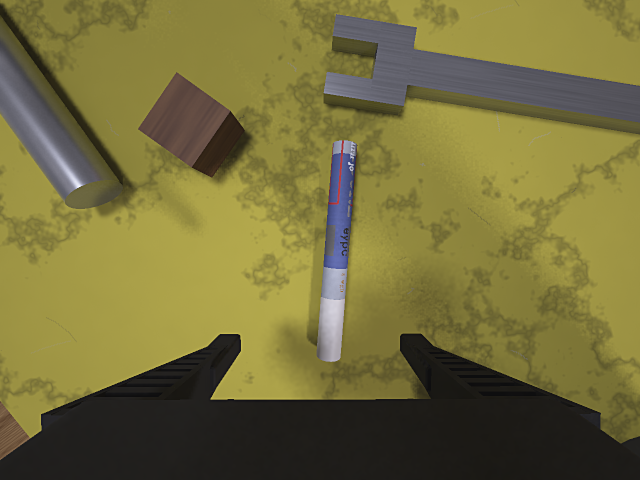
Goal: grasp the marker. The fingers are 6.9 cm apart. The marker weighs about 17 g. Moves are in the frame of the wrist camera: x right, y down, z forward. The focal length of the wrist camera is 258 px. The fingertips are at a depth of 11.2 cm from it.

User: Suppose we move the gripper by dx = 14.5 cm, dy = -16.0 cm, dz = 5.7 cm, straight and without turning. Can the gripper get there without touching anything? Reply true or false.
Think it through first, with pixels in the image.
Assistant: Path of the gripper's tip: (320, 342) to (541, 63)
Height above the table: 6.8 cm to 0.5 cm
After 19.7 cm, a finger hits the wrench at (592, 92).
Answer: false
